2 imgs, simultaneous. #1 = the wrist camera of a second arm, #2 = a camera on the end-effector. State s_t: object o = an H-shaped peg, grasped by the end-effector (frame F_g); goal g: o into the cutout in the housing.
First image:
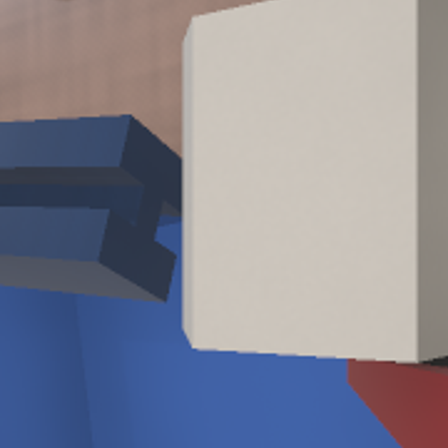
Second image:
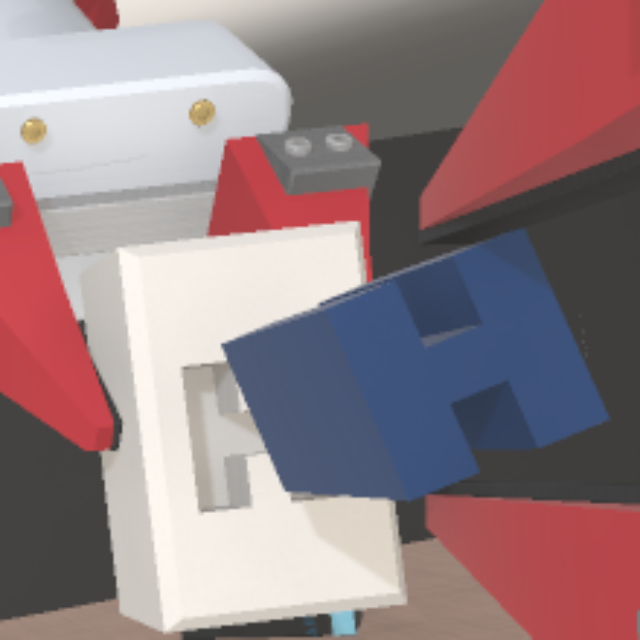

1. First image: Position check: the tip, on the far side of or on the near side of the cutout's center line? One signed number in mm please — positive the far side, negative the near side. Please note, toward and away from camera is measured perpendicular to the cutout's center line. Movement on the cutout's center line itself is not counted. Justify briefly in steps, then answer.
The first image: tip at [149, 212], cutout at [276, 191]
The second image: tip at [328, 386], cutout at [262, 431]
Let g be the gap along the axis, d the offset away from the first image's camera, and s the offset downward in the first image
s ≈ 2.0 mm
In the first image it looks 16.7 mm out along the axis: 0.94 g - 0.35 d = 16.7
In the second image it looks -5.3 mm across the axis (down is positive): 1.0 d + 0.05 s = -5.3
Solving: g = 15.8 mm, d = -5.4 mm
Answer: -5.4
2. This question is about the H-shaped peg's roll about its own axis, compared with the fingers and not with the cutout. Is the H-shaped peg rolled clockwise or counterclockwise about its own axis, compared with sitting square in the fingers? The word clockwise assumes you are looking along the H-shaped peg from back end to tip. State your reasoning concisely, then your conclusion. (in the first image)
Across its tip, its midline runs from [134, 283] to [164, 143]
Square in the fingers, that would run from [147, 286] to [151, 138]
So it's rolled about 22° counterclockwise
Answer: Counterclockwise
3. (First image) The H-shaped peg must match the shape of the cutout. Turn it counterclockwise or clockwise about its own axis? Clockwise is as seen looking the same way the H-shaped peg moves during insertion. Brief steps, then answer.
Across its tip, its midline runs from [134, 283] to [164, 143]
Matched to the cutout, that would run from [144, 286] to [155, 138]
So it's rolled about 16° counterclockwise
Answer: Clockwise
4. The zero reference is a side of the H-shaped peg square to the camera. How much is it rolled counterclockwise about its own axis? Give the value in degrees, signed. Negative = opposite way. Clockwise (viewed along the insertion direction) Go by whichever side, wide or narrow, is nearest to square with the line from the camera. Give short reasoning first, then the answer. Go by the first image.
Across its tip, its midline runs from [134, 283] to [164, 143]
Square to the camera, that would run from [145, 286] to [154, 138]
So it's rolled about 18° counterclockwise
Answer: +18
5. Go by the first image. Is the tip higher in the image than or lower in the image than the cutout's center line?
Lower
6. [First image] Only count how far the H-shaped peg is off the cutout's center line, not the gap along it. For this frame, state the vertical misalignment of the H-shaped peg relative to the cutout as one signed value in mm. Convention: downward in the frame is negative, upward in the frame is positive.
-2.0 mm
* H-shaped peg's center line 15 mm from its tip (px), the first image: [60, 210]
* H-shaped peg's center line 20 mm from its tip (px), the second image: [402, 374]
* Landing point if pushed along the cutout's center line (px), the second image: [274, 395]
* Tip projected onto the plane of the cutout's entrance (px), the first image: [261, 206]
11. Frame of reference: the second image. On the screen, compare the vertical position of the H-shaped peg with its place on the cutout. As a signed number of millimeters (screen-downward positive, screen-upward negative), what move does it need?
+5.2 mm
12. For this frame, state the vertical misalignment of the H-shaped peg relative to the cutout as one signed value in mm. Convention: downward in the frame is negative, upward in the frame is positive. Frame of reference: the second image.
+5.2 mm
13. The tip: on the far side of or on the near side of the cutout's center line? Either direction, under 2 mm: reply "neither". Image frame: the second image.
Far side
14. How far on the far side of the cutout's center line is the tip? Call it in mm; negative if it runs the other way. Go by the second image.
+2.5
